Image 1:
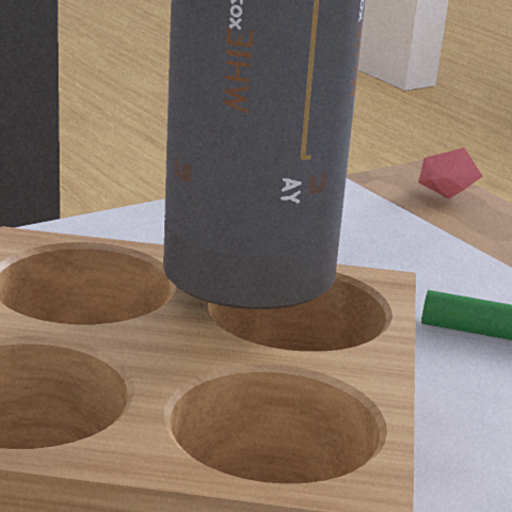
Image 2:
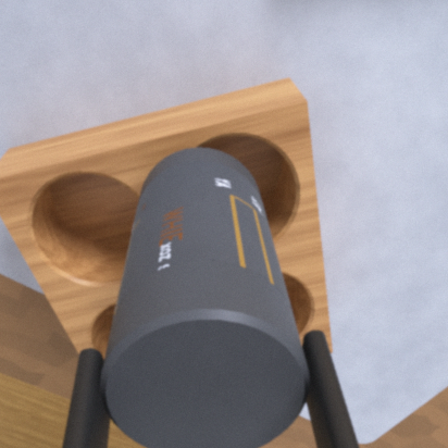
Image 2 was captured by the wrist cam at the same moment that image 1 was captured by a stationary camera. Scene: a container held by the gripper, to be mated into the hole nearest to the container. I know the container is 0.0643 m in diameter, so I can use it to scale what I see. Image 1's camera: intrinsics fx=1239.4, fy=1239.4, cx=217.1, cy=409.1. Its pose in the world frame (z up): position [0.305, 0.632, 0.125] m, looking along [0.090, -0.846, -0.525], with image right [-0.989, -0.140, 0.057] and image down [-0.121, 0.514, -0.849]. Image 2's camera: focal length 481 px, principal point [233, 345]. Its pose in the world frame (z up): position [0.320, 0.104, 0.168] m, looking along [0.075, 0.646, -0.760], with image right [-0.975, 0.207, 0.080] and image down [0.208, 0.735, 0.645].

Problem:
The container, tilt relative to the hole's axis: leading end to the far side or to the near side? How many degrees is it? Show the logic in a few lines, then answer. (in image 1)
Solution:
If it were straight, the container would be seen about 65° from end-on
It's seen about 66° from end-on
Its rear end leans 66 - 65 = 1° to the far side, so its leading end points to the near side
Answer: Near side, 1°
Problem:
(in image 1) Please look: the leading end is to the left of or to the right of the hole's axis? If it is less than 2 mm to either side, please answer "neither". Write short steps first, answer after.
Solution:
Leading end at [249, 273], hole at [297, 305]
Gap along the axis ≈ 8.8 mm
Pushed straight in, it lands at [247, 295]
Its miss has a component of 50.6 px left
Scale that way ≈ 2.67 px/mm
Offset = 50.6 / 2.67 = 19.0 mm
Answer: Left
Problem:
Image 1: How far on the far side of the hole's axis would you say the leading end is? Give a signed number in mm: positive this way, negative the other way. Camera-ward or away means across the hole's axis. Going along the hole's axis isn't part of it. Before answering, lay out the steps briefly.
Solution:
Image 1: leading end at [249, 273], hole at [297, 305]
Image 2: leading end at [200, 208], hole at [236, 200]
Let g be the gap along the axis, d the offset away from image 1's camera, and s the offset to the right in image 1
s ≈ -19.0 mm
In image 1 it looks 9.9 mm out along the axis: 0.89 g + 0.45 d + 0.01 s = 9.9
In image 2 it looks 0.3 mm out along the axis: 0.41 g - 0.91 d - 0.07 s = 0.3
Solving: g = 8.8 mm, d = 5.1 mm
Answer: 5.1
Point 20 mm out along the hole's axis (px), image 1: [302, 256]
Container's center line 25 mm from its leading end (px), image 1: [253, 210]
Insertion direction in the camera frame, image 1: [-0.06, 0.85, 0.52]
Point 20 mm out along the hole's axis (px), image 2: [239, 216]
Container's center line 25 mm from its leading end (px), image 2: [201, 229]
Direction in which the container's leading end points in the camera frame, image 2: [-0.07, -0.63, 0.77]
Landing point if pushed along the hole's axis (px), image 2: [200, 201]
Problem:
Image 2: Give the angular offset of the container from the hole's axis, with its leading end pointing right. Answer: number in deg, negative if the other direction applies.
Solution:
1
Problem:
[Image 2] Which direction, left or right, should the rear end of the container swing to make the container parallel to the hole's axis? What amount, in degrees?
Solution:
Right, 1°
